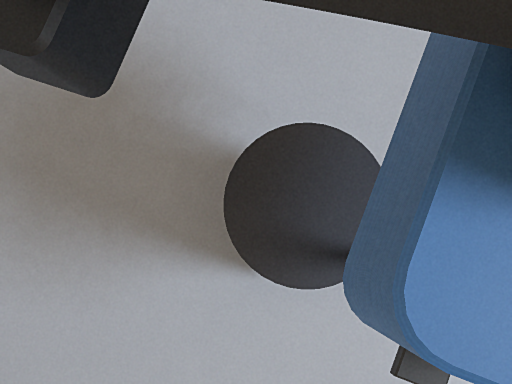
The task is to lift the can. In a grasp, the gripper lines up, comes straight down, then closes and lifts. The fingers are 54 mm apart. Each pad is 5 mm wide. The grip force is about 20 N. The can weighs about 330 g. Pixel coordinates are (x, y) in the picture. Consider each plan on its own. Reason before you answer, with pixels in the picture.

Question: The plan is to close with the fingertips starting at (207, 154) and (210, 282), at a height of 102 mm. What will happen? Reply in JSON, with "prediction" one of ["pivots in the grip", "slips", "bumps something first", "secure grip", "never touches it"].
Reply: Way in: clear.
Between the pads: nothing. They close 5 mm to the side of it.
Answer: {"prediction": "never touches it"}

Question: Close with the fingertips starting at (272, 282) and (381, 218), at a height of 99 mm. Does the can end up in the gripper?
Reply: Way in: a finger hits the can at (271, 280).
Answer: No.
